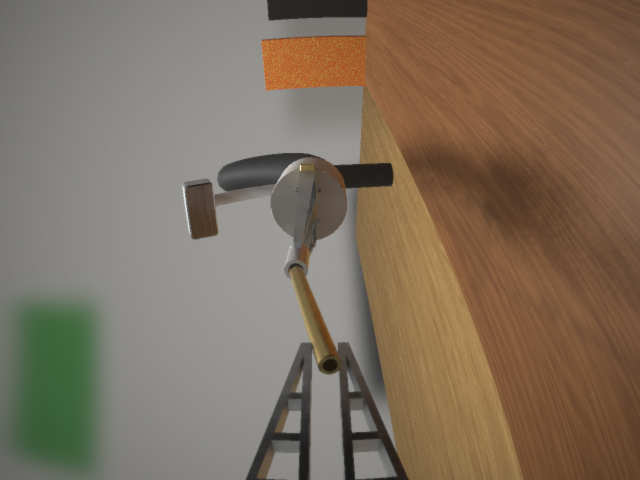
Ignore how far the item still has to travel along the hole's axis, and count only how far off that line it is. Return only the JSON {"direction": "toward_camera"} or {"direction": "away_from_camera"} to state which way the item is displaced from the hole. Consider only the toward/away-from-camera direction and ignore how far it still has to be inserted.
{"direction": "toward_camera"}
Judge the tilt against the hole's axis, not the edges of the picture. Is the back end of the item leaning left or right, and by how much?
Right, 10°
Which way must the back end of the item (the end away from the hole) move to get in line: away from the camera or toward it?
Away from the camera
